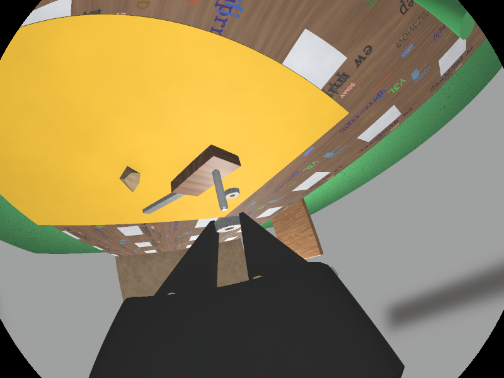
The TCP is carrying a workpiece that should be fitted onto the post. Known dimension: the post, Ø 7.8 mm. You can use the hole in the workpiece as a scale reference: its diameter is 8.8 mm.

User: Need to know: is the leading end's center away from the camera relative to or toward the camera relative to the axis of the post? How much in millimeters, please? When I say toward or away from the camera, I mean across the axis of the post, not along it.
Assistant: Can't tell exactly from this view: somewhere between 6.0 mm toward and 8.0 mm away. A closer look or another angle would help.
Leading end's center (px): [227, 220]
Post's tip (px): [224, 209]
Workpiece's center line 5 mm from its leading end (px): [228, 225]
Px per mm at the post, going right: 1.1
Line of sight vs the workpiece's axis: 77 degrees
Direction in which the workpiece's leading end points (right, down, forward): [-0.27, -0.89, 0.36]
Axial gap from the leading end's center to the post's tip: 10.2 mm
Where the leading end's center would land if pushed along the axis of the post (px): [224, 209]
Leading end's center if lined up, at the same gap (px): [227, 220]
